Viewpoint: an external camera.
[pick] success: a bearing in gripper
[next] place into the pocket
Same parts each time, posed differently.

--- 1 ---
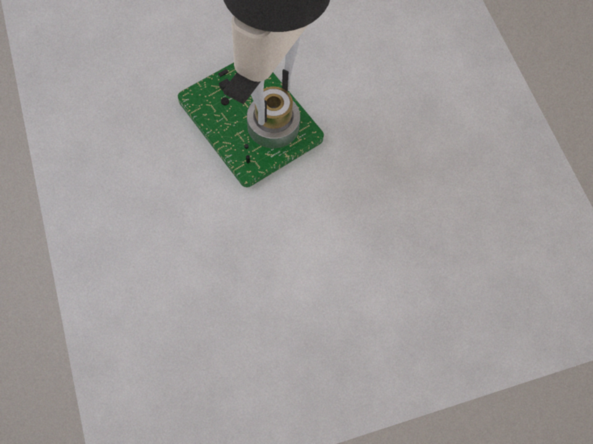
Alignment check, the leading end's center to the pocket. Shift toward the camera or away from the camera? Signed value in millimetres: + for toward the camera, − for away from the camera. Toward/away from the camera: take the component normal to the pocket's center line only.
0
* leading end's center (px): [273, 112]
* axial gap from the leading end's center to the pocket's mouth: 4 mm

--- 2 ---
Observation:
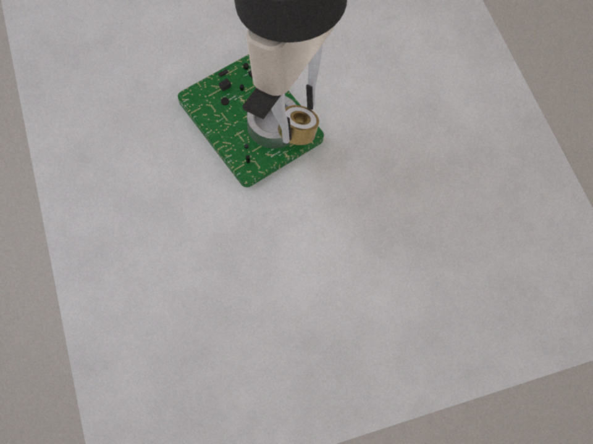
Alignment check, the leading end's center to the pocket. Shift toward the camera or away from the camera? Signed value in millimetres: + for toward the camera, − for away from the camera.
-20
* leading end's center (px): [296, 131]
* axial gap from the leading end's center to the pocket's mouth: 8 mm

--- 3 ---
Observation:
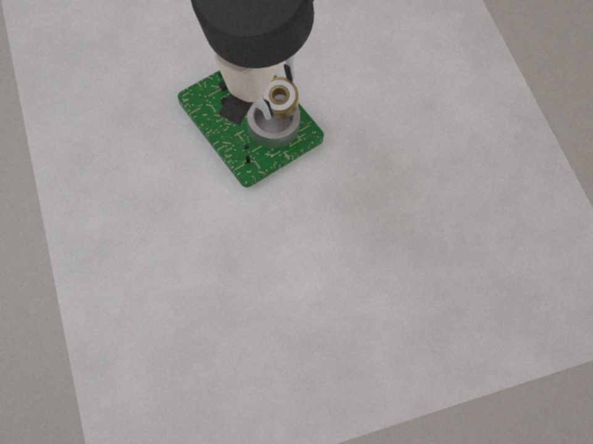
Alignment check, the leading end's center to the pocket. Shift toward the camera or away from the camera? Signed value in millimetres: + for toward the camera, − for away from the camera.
9
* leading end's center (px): [280, 101]
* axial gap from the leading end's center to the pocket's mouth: 8 mm

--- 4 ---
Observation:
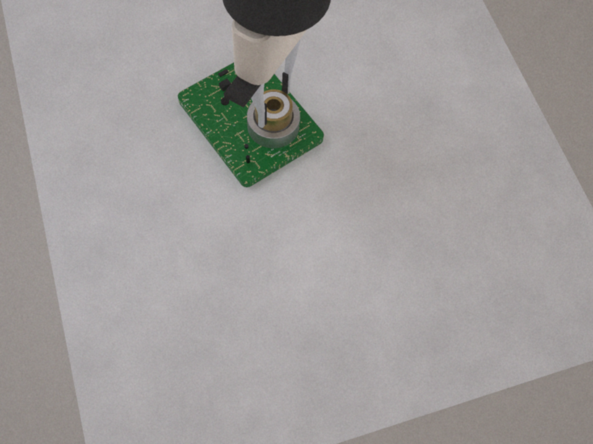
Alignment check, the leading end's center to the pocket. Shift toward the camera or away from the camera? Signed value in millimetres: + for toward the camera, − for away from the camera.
0
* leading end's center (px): [273, 115]
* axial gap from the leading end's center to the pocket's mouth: 0 mm

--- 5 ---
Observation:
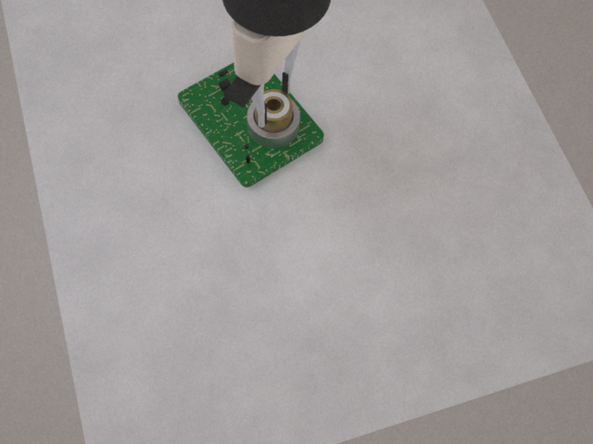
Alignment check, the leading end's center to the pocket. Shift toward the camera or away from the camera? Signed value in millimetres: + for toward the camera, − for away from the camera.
0
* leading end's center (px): [273, 115]
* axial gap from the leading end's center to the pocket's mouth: 0 mm

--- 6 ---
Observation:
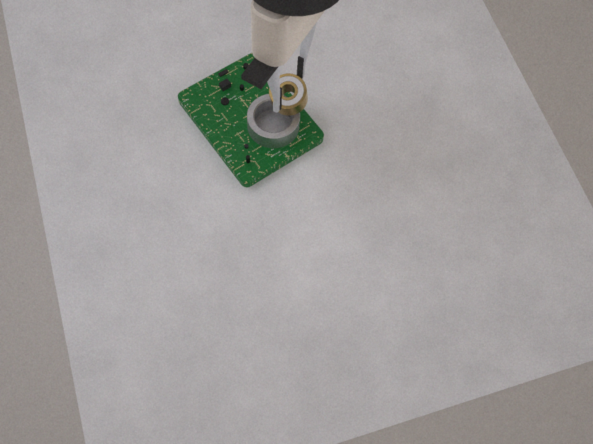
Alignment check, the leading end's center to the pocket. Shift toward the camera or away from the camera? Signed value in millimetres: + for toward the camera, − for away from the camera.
14
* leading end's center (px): [289, 98]
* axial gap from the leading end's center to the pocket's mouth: 6 mm
